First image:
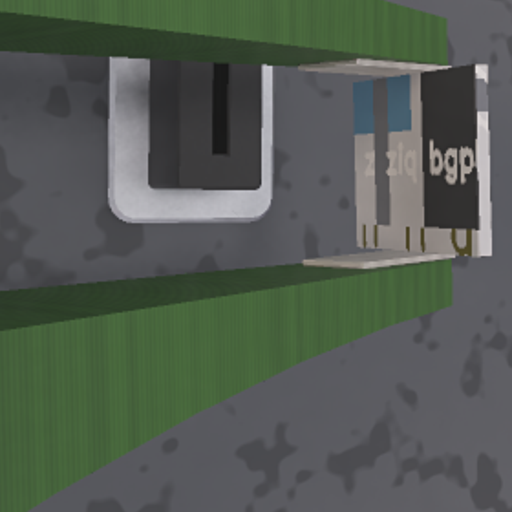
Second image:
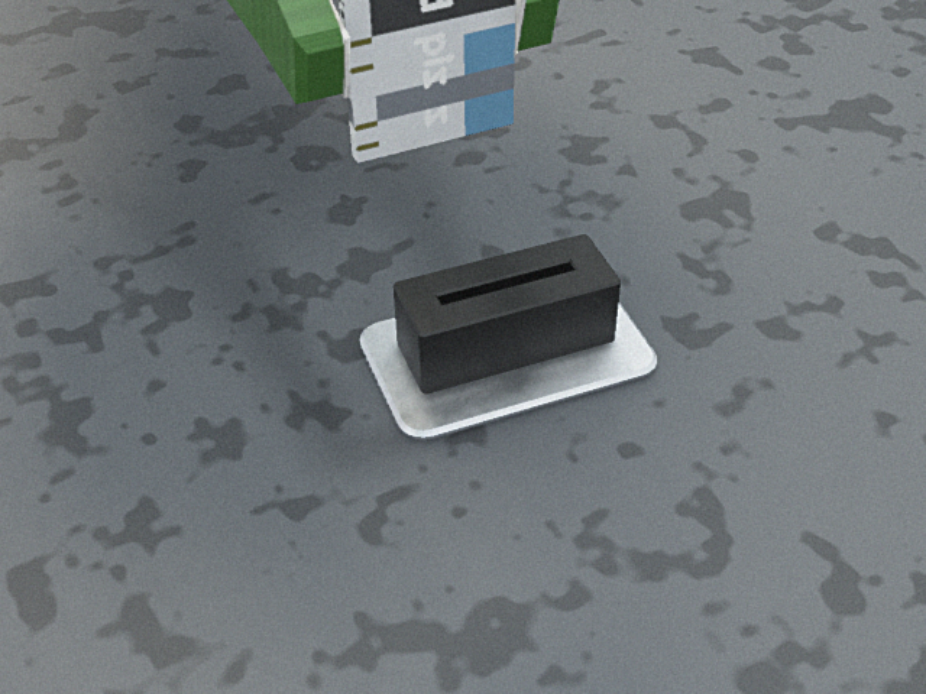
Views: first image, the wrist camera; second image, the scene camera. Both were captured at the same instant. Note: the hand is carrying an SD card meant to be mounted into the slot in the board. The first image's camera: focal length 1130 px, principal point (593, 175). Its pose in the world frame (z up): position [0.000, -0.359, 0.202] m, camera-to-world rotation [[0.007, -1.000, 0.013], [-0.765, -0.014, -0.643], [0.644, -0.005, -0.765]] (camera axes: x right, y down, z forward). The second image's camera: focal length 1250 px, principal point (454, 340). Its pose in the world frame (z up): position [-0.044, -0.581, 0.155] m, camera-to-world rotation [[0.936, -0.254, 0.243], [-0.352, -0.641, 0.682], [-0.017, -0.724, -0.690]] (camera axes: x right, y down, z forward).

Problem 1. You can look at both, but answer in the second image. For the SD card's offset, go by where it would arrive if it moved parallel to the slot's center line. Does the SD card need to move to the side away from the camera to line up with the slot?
Yes
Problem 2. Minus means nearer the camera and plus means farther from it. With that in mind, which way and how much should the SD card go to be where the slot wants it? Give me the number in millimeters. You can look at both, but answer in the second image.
+11.1 mm
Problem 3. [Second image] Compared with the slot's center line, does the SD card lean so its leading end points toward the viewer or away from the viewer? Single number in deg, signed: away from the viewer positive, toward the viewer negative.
0
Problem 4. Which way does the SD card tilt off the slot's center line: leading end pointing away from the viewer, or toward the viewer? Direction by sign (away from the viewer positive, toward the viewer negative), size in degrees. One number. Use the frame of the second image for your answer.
0
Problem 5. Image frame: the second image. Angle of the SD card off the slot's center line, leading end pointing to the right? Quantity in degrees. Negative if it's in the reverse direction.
0
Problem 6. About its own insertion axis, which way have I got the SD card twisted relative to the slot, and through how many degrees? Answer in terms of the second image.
Counterclockwise, through 2 degrees.
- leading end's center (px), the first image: (360, 164)
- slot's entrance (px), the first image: (221, 81)
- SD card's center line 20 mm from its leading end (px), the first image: (432, 162)
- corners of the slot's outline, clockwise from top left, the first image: (215, 7), (229, 9), (228, 153), (213, 153)
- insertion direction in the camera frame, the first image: [-0.64, 0.01, 0.77]
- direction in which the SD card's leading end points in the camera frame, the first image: [-0.64, 0.01, 0.77]
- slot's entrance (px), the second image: (507, 281)
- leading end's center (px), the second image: (433, 140)
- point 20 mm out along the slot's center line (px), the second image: (508, 186)
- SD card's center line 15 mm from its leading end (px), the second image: (430, 47)
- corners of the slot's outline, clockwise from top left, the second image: (437, 294), (569, 260), (575, 268), (442, 303)
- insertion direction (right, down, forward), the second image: [0.02, 0.72, 0.69]
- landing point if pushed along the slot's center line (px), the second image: (440, 326)
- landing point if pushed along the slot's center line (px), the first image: (257, 167)
